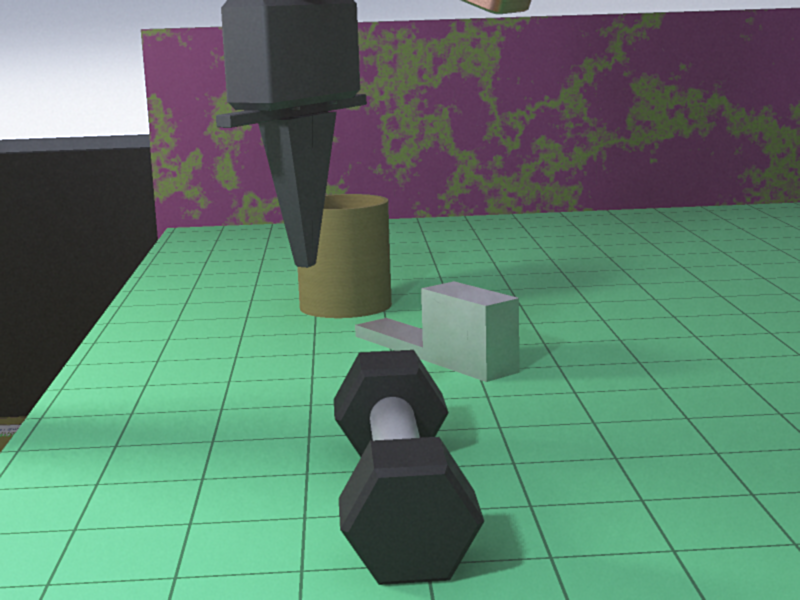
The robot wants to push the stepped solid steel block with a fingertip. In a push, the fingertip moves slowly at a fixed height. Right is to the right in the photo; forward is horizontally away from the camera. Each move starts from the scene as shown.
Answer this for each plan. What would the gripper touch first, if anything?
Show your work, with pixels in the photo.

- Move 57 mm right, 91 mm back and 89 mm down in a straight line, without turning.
Path of the gripper's tip: (305, 266) to (419, 485)
Height above the table: 111 mm to 22 mm
After 114 mm, a finger hits the dumbbell at (400, 441).
Answer: The dumbbell

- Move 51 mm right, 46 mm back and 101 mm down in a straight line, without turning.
Path of the gripper's tip: (305, 266) to (407, 473)
Height above the table: 111 mm to 10 mm
After 88 mm, a finger hits the dumbbell at (386, 412).
Answer: The dumbbell
